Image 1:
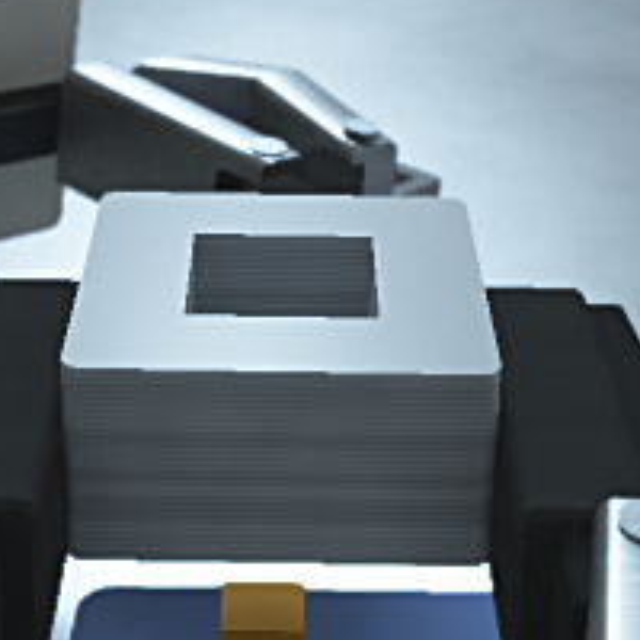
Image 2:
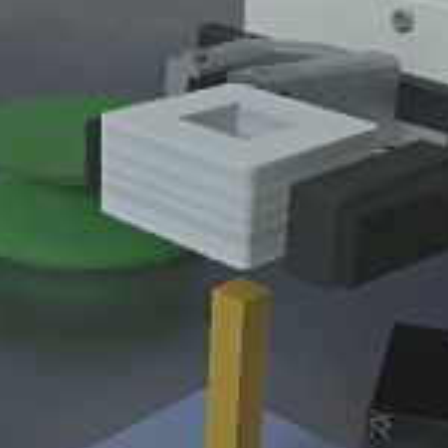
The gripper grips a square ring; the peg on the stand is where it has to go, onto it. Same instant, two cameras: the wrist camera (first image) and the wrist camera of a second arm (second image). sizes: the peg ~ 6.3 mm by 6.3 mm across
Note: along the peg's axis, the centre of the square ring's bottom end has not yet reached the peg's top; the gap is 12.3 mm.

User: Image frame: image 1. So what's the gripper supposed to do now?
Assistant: It's lined up and straight, so push it straight on.
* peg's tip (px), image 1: (263, 605)
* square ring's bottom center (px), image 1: (279, 453)
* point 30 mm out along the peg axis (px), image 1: (268, 241)
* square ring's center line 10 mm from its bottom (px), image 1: (281, 332)
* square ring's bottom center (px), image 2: (236, 214)
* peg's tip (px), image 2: (242, 289)
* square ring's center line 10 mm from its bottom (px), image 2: (240, 150)
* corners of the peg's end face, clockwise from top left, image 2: (212, 289), (240, 277), (271, 290), (243, 303)
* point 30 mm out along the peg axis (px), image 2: (252, 100)
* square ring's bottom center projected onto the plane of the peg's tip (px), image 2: (232, 289)
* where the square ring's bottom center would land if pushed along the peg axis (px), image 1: (277, 597)
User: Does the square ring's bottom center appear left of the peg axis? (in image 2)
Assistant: yes
